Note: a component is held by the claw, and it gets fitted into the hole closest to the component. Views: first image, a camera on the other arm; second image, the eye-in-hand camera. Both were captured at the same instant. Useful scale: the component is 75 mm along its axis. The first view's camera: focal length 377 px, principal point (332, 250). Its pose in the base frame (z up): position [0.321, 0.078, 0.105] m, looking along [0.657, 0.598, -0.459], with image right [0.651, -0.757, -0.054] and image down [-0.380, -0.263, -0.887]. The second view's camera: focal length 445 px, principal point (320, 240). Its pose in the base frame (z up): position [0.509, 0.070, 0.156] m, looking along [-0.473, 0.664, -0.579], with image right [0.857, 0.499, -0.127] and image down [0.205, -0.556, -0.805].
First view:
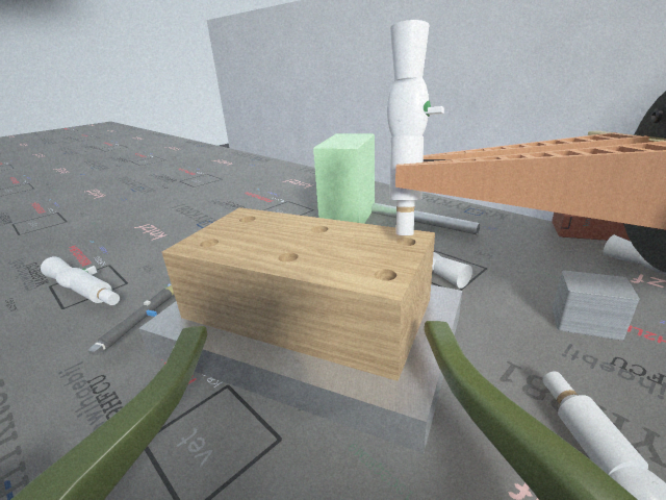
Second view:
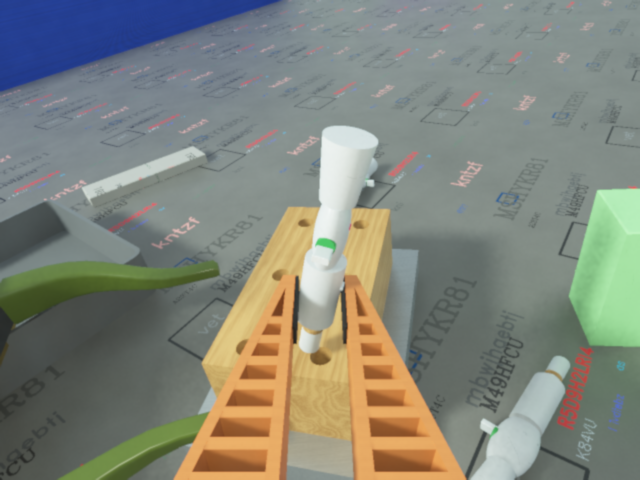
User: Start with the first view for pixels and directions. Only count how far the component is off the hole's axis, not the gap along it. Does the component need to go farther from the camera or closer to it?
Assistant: Farther from the camera, by 3.4 mm.

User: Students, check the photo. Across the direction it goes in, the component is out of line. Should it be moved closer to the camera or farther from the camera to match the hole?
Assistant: Farther

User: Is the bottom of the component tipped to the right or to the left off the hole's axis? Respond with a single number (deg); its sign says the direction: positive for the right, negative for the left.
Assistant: 1

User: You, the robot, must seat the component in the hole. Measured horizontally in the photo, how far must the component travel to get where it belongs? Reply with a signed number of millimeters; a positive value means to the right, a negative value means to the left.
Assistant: +0.7 mm

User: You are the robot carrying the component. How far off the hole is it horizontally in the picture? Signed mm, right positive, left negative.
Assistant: -0.7 mm

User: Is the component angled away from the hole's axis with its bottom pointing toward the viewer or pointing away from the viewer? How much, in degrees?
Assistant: Toward, 16°

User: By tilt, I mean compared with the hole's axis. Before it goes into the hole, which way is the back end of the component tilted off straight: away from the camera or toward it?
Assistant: The back end is tilted 16° away from the camera.

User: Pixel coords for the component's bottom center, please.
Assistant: (404, 234)

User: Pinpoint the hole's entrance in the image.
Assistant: (406, 241)

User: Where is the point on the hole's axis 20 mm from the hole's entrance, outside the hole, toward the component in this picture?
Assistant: (407, 195)

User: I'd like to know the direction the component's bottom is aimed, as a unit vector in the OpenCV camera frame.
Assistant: [0.02, 0.98, 0.20]

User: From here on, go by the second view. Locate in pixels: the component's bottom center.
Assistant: (309, 345)

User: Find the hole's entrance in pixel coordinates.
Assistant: (321, 355)

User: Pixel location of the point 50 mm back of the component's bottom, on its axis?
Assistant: (333, 223)

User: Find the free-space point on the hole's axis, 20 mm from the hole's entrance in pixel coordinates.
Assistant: (313, 314)

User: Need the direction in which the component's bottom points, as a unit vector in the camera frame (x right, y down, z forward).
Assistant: [-0.15, 0.81, 0.57]

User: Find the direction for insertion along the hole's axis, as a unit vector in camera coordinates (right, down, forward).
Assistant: [0.13, 0.81, 0.58]

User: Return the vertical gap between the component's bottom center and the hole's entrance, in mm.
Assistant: 5.0 mm

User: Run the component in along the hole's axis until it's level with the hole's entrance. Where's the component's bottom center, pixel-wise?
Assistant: (311, 355)

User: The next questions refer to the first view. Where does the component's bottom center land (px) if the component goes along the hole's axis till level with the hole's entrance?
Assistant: (404, 245)
